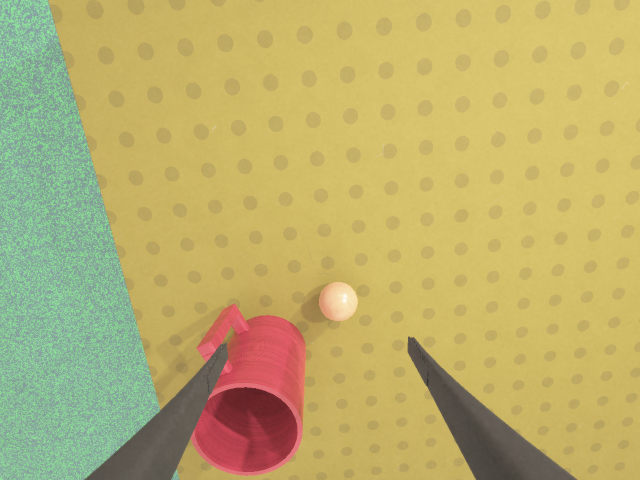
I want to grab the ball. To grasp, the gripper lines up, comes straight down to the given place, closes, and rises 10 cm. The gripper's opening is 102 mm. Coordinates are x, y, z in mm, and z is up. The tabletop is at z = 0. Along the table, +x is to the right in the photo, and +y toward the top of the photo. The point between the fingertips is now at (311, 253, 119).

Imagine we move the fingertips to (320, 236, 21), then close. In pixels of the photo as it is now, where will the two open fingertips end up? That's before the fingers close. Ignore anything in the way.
(271, 302) and (380, 298)

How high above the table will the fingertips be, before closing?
21 mm

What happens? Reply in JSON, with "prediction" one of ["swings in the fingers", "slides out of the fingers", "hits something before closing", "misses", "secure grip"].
{"prediction": "secure grip"}

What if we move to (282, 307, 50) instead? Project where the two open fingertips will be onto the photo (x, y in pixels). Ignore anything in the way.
(213, 232) and (345, 229)

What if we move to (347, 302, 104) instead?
(292, 259) and (465, 254)

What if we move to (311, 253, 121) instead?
(226, 351) and (408, 345)

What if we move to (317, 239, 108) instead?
(245, 359) and (410, 353)
